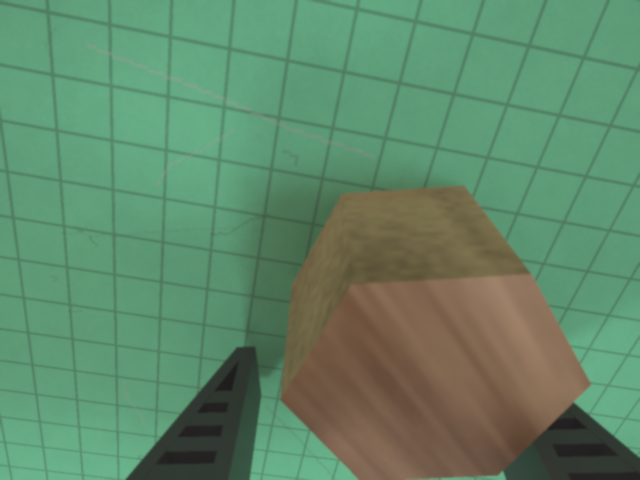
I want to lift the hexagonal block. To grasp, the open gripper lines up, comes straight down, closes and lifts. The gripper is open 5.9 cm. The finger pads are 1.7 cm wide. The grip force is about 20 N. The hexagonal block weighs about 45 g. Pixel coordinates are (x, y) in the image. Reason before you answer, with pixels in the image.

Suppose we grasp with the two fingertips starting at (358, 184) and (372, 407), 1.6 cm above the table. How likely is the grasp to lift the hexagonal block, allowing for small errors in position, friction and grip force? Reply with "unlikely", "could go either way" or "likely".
Way in: clear.
The fingers overlap it by 2.2 cm from their tips.
Width at the pads: 4.7 cm
Once gripped, the pads press on it head-on.
Weight: about 45 g
Center of mass: (415, 326), 1.1 cm horizontally from the middle of where it's gripped
The pads can hold that.
Answer: likely
